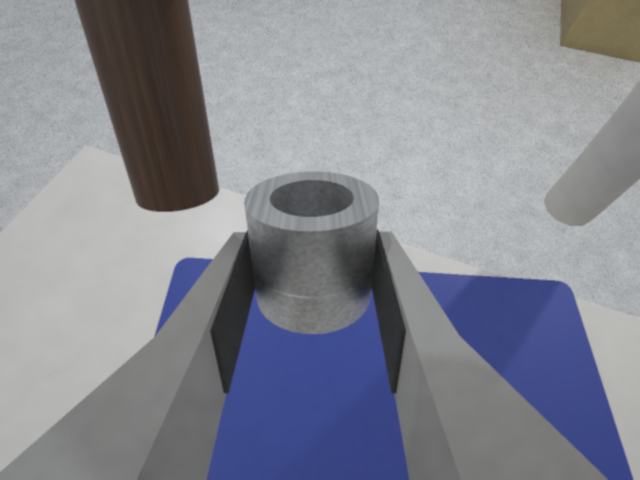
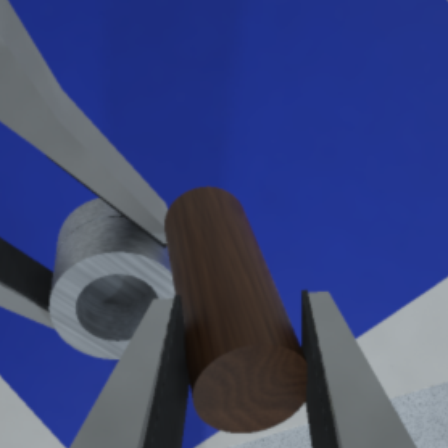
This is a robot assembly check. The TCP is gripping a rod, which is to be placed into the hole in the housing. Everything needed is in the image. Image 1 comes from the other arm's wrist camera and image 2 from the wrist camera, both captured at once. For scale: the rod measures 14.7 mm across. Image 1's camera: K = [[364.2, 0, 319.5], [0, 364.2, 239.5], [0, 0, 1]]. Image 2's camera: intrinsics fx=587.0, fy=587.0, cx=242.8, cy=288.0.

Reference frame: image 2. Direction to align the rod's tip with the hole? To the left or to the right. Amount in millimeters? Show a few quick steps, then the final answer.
Tip at [205, 224], hole at [118, 308]
Gap along the axis ≈ 1.5 mm
Pushed straight in, it lands at [204, 220]
Its miss has a component of 97.4 px to the right
Scale that way ≈ 5.39 px/mm
Offset = 97.4 / 5.39 = 18.1 mm
Answer: left, 18.1 mm

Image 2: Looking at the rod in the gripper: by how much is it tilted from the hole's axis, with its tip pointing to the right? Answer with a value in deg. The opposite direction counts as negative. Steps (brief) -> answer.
Tip at [205, 224]
30 mm back along its center line: [235, 327]
If it were straight, that would be at [235, 327]
The difference has a component of 0.5 px to the left
At about 7.22 px/mm, that's 0.5 / 7.22 = 0.1 mm
Its back end leans asin(0.1 / 30) = 0° that way
Answer: 0

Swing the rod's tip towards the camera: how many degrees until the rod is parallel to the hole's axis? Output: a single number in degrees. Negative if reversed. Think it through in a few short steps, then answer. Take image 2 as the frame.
Tip at [205, 224]
30 mm back along its center line: [235, 327]
If it were straight, that would be at [235, 327]
The difference has a component of 0.4 px further from the camera
At about 5.67 px/mm, that's 0.4 / 5.67 = 0.1 mm
Its back end leans asin(0.1 / 30) = 0° that way
Answer: 0

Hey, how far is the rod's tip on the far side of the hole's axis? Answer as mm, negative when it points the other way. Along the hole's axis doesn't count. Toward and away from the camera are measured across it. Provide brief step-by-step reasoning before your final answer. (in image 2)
Image 2: tip at [205, 224], hole at [118, 308]
Image 1: tip at [178, 193], hole at [311, 196]
Let g be the gap along the axis, d the offset away from image 2's camera, and s the offset to the right in image 2
s ≈ 18.1 mm
In image 2 it looks -14.5 mm out along the axis: 0.59 g + 0.8 d - 0.11 s = -14.5
In image 1 it looks 1.0 mm out along the axis: 0.9 g + 0.33 d + 0.29 s = 1.0
Solving: g = 1.4 mm, d = -16.7 mm
Answer: -16.7
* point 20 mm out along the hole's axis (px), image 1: [309, 84]
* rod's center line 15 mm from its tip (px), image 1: [159, 109]
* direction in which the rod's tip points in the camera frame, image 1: [0.00, 0.84, 0.54]
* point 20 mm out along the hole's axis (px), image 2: [120, 379]
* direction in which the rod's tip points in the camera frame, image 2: [-0.19, -0.56, 0.81]
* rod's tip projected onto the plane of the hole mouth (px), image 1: [180, 200]
